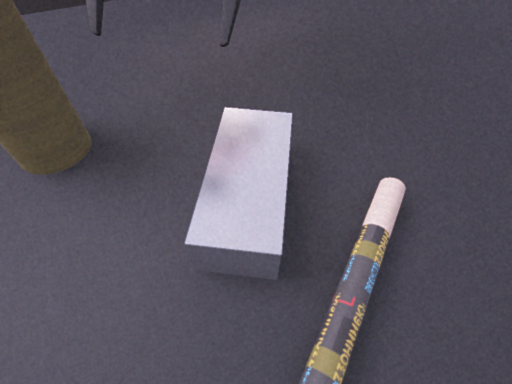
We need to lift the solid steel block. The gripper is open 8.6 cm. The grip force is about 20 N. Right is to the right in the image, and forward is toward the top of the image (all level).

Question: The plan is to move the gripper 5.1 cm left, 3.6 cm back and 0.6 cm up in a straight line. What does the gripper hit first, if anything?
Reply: The cylinder
